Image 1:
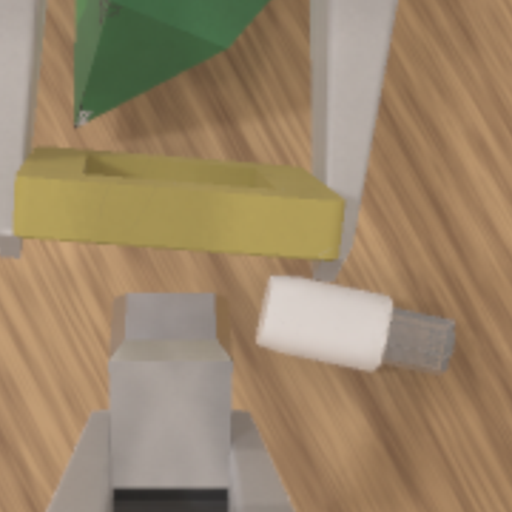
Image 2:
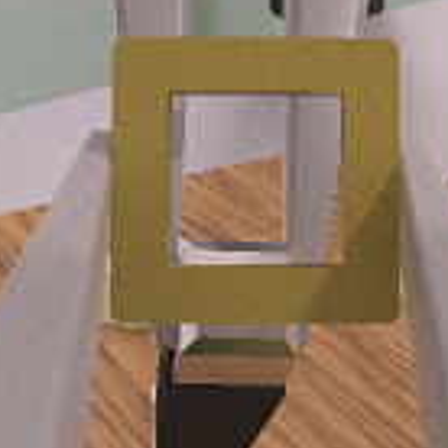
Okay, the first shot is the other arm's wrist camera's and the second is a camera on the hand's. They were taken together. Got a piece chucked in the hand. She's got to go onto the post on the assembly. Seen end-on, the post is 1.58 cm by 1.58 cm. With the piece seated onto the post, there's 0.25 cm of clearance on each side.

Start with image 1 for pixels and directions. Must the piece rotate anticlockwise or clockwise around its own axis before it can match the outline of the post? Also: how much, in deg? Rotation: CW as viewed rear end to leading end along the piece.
clockwise, 1.4°
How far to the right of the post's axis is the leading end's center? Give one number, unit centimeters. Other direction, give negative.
0.0
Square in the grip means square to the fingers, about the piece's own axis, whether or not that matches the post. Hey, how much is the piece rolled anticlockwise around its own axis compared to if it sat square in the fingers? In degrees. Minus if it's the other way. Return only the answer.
0.0
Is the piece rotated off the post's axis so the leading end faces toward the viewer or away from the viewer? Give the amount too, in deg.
toward, 18.6°
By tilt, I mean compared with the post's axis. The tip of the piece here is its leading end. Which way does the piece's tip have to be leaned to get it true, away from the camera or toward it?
Away
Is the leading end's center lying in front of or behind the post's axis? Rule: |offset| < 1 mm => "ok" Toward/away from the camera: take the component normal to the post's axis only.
in front
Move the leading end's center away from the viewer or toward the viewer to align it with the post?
away
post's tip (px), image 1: (170, 315)
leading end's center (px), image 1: (171, 225)
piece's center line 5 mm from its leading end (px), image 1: (174, 181)
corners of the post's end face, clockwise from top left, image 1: (127, 292), (214, 292), (216, 339), (124, 339)
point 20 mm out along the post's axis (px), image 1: (170, 175)
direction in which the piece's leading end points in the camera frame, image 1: [-0.08, 0.96, 0.26]
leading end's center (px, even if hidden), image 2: (255, 179)
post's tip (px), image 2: (242, 294)
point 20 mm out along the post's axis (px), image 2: (256, 254)
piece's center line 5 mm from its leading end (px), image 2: (255, 179)
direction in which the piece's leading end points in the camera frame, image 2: [-0.02, 0.06, 1.00]
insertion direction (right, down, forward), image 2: [-0.11, 0.38, 0.92]
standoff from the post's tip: 1.8 cm
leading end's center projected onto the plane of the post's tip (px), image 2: (243, 222)
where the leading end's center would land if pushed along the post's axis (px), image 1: (171, 357)
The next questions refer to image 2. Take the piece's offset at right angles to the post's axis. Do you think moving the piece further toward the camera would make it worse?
No
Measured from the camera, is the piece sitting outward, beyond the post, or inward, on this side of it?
Outward
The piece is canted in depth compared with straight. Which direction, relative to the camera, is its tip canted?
Away from the camera
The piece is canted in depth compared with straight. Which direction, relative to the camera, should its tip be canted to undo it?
Toward the camera
